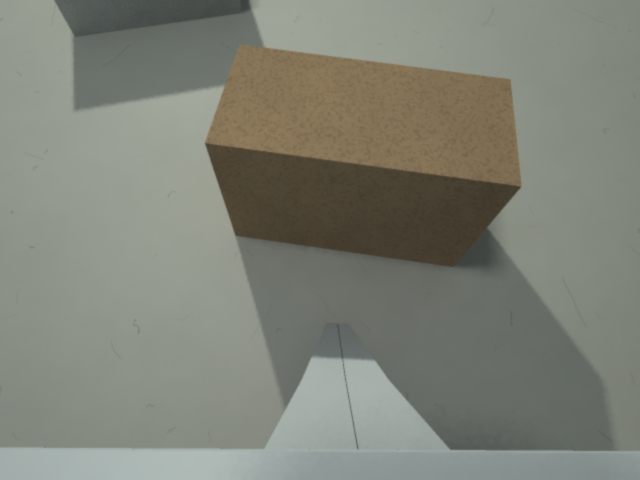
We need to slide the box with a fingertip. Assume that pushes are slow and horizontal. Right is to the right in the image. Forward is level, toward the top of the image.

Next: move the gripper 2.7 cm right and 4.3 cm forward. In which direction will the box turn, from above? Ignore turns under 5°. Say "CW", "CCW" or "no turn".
CCW

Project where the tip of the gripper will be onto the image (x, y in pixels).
(406, 216)

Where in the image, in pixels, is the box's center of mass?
(356, 166)
